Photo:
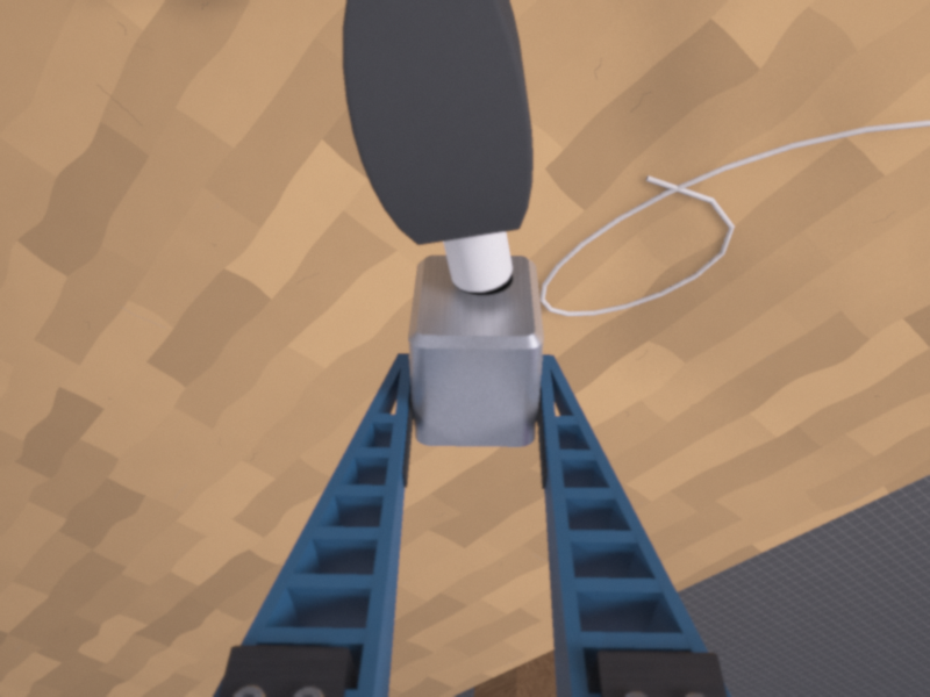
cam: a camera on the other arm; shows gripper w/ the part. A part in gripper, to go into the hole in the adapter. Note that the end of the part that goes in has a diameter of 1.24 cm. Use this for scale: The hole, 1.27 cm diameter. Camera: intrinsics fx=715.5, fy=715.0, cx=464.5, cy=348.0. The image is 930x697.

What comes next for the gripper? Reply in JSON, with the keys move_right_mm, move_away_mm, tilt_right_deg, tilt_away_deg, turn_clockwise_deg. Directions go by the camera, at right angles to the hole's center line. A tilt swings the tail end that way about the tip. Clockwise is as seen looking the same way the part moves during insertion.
{"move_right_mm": 0.1, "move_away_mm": 2.6, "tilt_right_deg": 11, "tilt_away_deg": 1, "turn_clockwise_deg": 0}

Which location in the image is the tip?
[482, 274]

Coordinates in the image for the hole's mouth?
[482, 278]

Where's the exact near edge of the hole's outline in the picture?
[482, 295]

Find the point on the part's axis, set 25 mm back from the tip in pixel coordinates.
[458, 161]

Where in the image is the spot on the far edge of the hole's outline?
[483, 262]

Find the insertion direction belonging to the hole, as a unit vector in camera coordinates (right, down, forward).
[0.00, 0.78, 0.63]

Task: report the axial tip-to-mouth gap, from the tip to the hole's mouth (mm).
3

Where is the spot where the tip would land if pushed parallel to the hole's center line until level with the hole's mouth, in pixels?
[482, 285]

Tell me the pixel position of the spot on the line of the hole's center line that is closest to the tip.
[482, 267]
